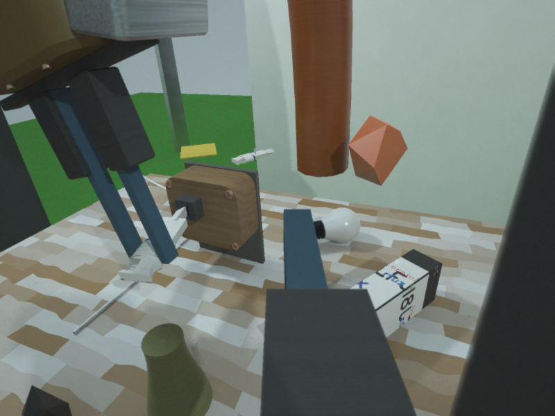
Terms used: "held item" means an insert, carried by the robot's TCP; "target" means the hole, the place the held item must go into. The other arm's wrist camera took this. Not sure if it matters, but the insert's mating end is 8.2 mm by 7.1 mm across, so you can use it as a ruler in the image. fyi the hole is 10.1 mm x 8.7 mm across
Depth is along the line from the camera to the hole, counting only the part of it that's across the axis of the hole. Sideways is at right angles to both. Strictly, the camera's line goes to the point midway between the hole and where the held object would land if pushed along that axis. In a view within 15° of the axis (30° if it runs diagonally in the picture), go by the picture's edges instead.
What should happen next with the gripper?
Swing the insert's tail end 13.3 deg toward the top of the picture and 9.6 deg to the far side, pivoting on its tip. Turn it 2.9 deg counterclockwise, as seen from its tail end. Shift the insert 1 mm toward the bottom of the picture and 1 mm to the far side. Then slide it straight in.
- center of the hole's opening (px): (185,210)
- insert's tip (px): (184,209)
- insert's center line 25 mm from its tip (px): (169,230)
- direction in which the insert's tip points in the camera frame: [0.17, -0.55, 0.82]
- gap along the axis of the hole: 1 mm
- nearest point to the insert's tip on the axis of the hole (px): (184,211)
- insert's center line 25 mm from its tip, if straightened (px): (159,226)
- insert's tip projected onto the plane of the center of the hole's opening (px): (185,208)
